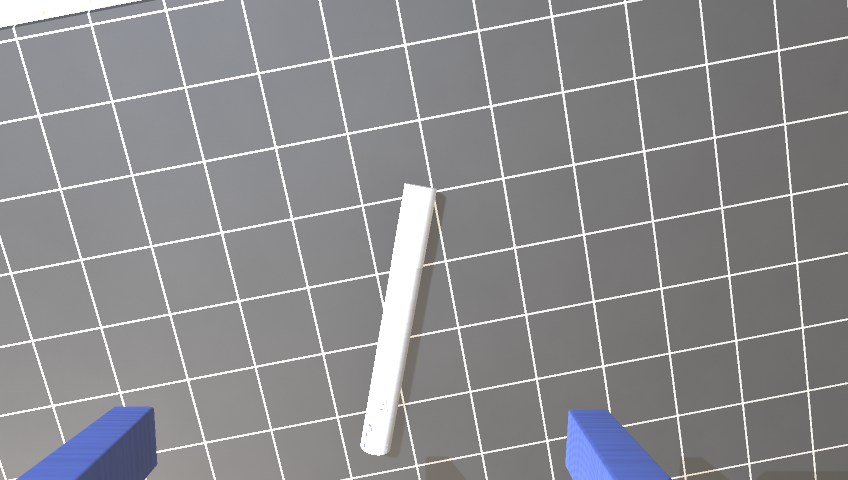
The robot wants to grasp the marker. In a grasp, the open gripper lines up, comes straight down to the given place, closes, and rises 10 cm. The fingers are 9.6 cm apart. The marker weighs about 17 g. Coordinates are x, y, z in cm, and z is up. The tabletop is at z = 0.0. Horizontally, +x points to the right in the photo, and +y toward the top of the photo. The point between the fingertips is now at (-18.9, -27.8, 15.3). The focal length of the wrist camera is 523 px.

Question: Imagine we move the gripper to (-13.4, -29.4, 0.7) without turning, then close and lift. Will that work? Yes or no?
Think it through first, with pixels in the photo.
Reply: Open fingertips: (401, 319) and (585, 320)
Their height above the table: 0.7 cm
Way in: a finger hits the marker at (394, 338).
Answer: No

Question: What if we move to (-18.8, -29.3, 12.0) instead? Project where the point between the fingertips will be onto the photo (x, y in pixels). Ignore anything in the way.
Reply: (377, 427)

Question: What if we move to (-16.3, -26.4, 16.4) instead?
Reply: (480, 402)

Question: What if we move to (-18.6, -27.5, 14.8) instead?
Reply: (376, 416)

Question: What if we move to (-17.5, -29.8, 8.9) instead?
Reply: (419, 396)

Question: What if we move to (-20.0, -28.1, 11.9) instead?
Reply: (335, 389)
